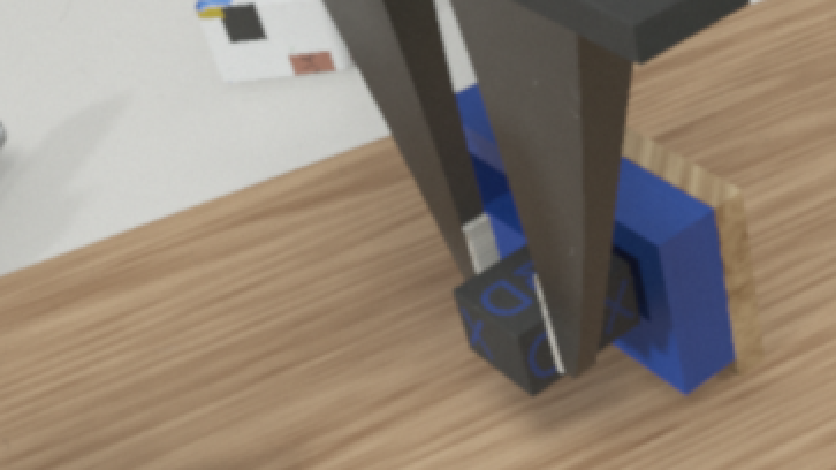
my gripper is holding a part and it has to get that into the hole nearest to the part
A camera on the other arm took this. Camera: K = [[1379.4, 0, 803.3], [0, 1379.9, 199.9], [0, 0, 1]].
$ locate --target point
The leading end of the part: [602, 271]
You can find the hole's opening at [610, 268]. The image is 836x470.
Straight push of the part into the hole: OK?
Yes. It's lined up and straight, so guide it straight in.
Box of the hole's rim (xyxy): [568, 214, 651, 323]
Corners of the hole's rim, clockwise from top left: [568, 214], [638, 259], [651, 323], [583, 277]
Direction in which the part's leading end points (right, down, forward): [0.69, -0.48, 0.54]
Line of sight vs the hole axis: 66°
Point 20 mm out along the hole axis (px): [521, 327]
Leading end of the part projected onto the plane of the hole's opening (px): [609, 266]
